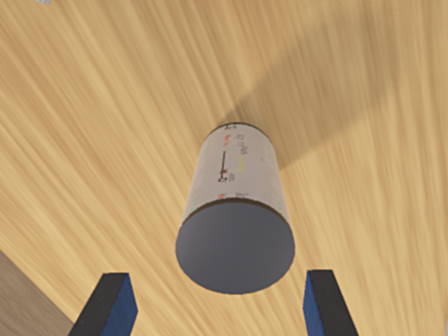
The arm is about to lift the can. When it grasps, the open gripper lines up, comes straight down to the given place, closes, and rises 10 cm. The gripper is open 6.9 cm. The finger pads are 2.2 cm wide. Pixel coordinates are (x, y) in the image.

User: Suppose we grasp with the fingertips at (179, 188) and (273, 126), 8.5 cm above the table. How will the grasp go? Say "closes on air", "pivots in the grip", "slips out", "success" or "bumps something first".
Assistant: bumps something first
